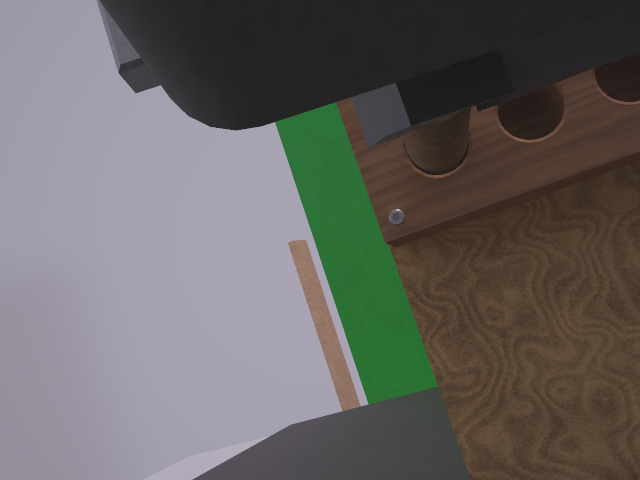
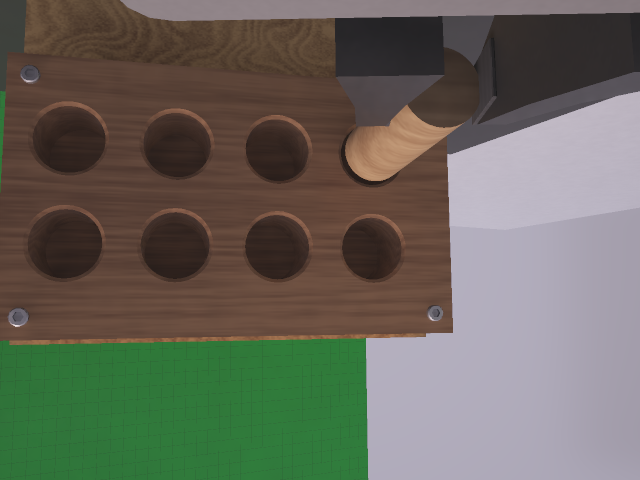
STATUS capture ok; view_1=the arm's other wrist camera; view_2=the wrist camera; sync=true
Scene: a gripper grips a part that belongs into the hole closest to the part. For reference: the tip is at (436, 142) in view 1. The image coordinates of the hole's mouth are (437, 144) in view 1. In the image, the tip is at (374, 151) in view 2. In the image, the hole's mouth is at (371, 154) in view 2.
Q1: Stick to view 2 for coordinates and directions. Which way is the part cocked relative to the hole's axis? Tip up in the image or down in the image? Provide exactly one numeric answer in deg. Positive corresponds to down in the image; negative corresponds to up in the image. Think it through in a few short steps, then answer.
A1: Tip at (374, 151)
30 mm back along its center line: (410, 117)
If it were straight, that would be at (416, 117)
The difference has a component of 0.1 px up in the image
At about 4.33 px/mm, that's 0.1 / 4.33 = 0.0 mm
Its tail end leans asin(0.0 / 30) = 0° that way
Final answer: 0
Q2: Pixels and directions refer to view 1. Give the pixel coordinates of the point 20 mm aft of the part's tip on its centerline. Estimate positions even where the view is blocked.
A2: (434, 122)
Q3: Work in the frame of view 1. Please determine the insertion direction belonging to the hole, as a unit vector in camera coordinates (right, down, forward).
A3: [0.25, 0.06, 0.97]
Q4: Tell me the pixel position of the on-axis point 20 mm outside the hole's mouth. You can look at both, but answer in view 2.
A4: (396, 133)
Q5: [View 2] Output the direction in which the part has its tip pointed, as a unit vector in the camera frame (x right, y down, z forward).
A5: [-0.18, 0.12, 0.98]
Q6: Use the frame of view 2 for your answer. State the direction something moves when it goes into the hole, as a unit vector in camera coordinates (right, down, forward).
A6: [-0.23, 0.11, 0.97]
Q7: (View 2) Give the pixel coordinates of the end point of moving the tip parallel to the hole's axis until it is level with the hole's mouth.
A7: (371, 154)
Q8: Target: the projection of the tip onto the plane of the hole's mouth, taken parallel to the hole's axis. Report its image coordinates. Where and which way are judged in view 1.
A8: (437, 144)
